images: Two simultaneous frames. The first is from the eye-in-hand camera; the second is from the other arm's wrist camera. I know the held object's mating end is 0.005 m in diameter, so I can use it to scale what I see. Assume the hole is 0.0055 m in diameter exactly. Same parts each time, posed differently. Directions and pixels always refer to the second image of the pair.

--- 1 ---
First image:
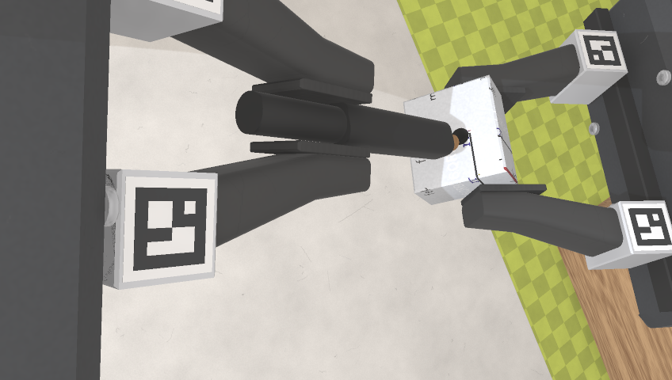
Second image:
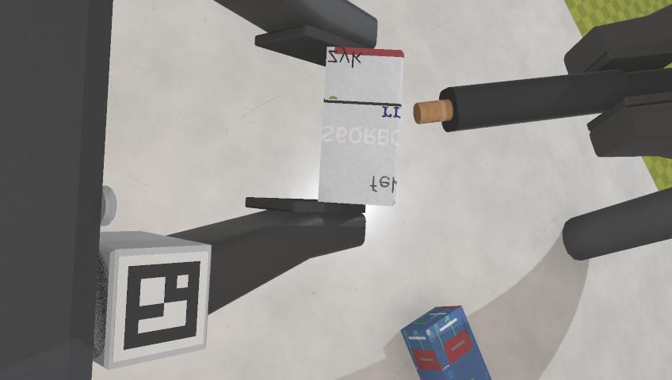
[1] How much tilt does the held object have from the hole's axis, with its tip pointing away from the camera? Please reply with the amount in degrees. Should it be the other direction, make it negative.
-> -16

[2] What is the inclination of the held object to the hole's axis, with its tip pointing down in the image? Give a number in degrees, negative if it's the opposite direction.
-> 9

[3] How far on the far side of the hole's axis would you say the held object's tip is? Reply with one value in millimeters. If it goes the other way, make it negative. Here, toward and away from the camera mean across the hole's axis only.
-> 2
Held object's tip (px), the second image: [417, 113]
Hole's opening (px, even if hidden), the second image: [396, 126]
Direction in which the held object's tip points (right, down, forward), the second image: [-0.97, 0.14, -0.21]
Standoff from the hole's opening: 5 mm

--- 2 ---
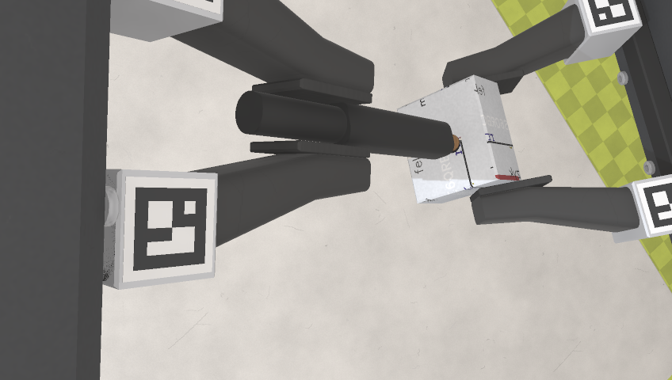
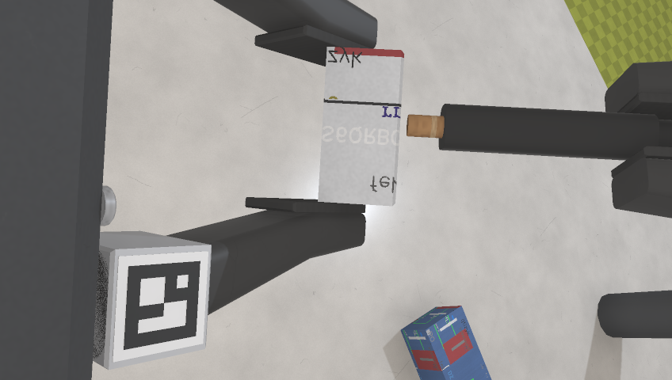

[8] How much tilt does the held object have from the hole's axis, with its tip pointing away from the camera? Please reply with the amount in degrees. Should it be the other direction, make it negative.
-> 0

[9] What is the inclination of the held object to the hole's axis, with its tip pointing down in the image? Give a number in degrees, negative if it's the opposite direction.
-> 0

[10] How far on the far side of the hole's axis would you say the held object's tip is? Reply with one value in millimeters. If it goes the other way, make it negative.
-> -1
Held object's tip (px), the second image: [407, 125]
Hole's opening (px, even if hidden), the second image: [396, 126]
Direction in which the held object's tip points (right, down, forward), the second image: [-1.00, -0.06, 0.04]
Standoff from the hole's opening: 2 mm

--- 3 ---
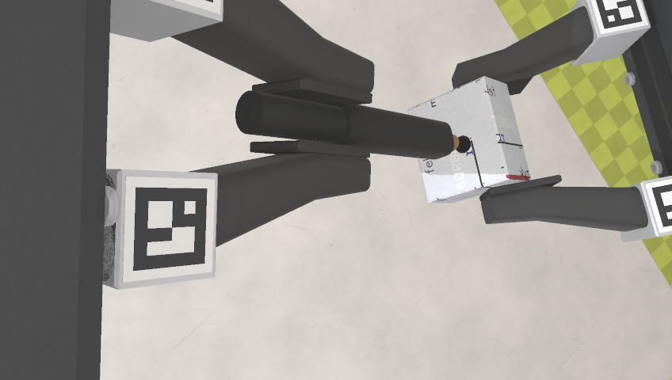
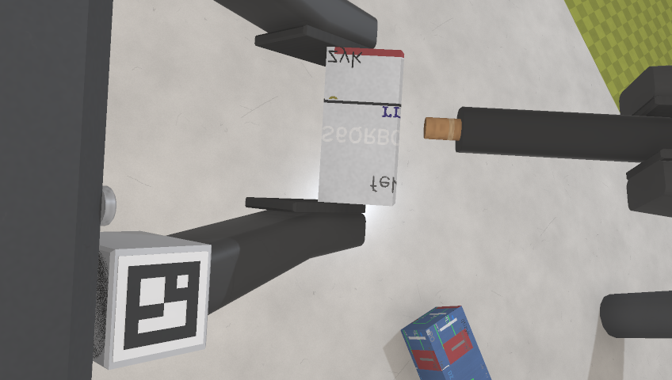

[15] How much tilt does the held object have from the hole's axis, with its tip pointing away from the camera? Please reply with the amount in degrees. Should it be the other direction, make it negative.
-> 0

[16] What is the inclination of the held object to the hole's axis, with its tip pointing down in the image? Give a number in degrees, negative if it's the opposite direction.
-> 0

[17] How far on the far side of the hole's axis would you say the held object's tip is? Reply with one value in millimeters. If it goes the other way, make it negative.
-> 0
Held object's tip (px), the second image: [424, 127]
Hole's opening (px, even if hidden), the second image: [396, 126]
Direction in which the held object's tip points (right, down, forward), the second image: [-1.00, -0.06, 0.04]
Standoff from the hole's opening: 6 mm

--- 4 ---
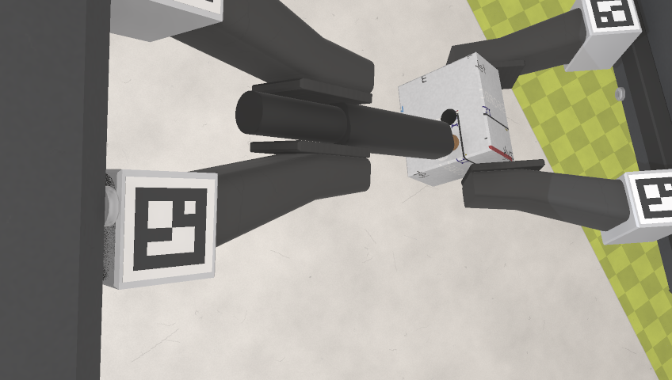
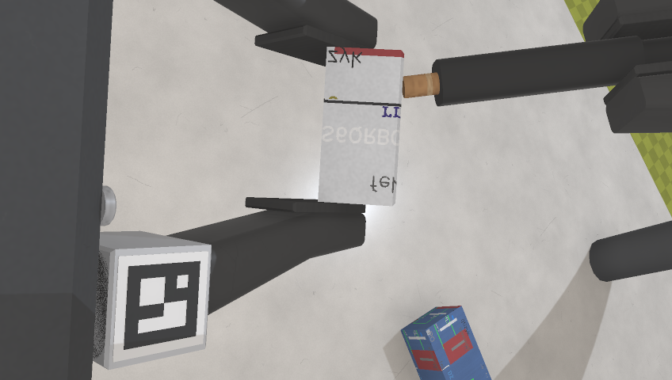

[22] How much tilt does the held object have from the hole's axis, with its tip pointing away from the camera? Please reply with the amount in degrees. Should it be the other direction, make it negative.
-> -5

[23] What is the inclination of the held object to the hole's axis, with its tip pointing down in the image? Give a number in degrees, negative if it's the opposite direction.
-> 10
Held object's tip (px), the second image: [403, 87]
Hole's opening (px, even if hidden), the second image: [396, 126]
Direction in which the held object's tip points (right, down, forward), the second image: [-0.99, 0.12, -0.01]
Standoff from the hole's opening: 1 mm

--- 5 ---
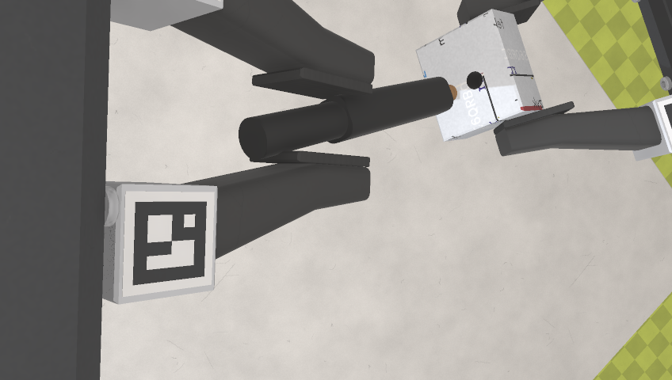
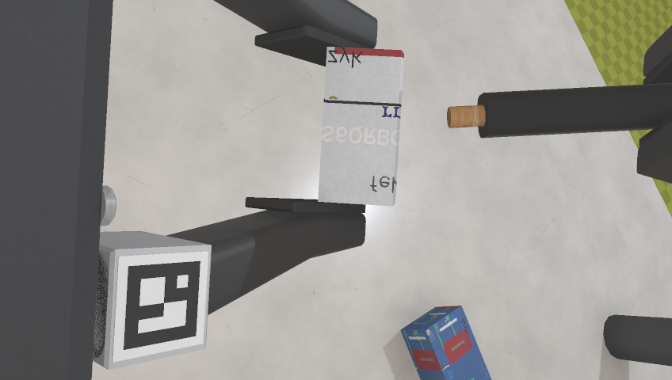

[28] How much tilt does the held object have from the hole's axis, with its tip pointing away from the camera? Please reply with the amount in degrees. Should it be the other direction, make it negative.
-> -2

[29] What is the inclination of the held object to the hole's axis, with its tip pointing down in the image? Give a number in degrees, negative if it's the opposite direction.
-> 6

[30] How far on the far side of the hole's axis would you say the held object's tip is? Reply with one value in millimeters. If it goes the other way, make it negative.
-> 3
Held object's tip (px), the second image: [448, 117]
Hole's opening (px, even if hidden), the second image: [396, 126]
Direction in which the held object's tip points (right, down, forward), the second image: [-1.00, 0.05, 0.02]
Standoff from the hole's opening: 12 mm

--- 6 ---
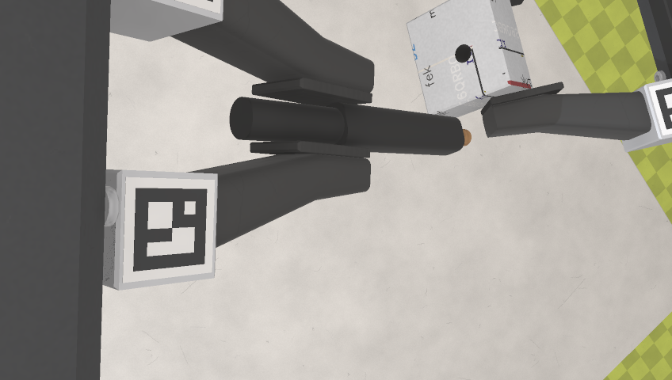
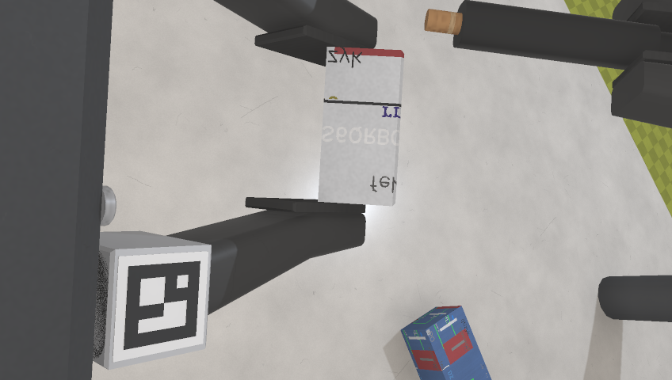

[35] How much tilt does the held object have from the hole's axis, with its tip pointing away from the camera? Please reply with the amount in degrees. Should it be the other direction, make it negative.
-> -3

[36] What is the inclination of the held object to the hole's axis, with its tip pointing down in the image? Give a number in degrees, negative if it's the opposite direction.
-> -4

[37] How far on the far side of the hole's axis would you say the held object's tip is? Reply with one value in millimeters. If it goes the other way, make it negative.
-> 9
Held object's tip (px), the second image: [426, 19]
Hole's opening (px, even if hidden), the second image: [396, 126]
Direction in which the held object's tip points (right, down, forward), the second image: [-0.99, -0.12, -0.03]
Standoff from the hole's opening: 6 mm
